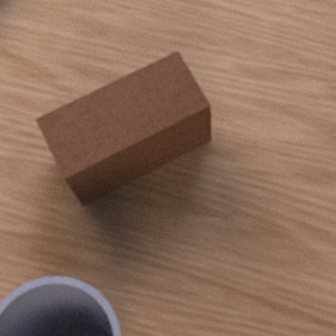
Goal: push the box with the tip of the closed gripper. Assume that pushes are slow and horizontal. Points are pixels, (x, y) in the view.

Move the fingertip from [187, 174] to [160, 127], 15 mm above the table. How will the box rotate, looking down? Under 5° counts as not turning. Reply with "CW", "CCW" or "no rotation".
CCW
